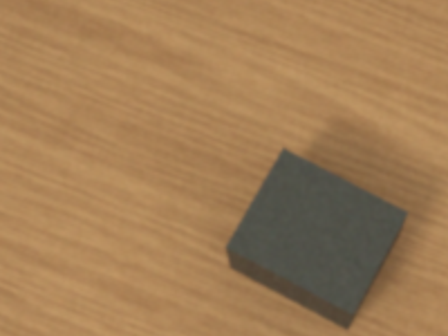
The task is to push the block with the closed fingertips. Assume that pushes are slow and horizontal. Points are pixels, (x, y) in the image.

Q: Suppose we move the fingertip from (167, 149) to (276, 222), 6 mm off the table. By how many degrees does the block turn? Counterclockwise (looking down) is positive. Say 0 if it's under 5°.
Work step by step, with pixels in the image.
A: In the image, it goes mostly right.
The center of mass is at (316, 241). Projected to the push's height, it's at (315, 248).
The push's line passes through the center of mass.
Pushing right, through the center of mass, slides it with almost no turn.
Answer: 0
